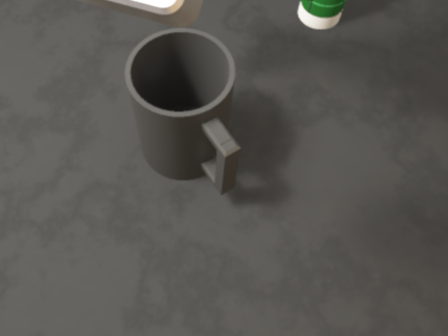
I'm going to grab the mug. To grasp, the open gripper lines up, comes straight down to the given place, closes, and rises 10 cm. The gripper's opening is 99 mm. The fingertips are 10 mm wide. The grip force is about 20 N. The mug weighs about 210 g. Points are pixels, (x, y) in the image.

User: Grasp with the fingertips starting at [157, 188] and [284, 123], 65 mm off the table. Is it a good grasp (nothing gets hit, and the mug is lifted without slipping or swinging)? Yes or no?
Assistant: Yes
